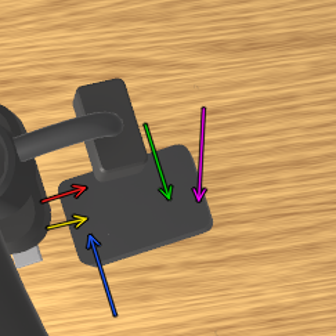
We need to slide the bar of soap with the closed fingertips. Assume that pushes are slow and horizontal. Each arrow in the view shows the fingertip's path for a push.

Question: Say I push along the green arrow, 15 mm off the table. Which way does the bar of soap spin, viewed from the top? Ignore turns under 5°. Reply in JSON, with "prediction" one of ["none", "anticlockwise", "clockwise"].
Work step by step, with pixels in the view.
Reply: The push goes from [145, 124] to [169, 198].
In the view, it goes mostly down.
The center of mass is at [136, 206].
The push's line passes right of the center of mass.
Pushing down, right of the center of mass, turns it clockwise.
Answer: {"prediction": "clockwise"}
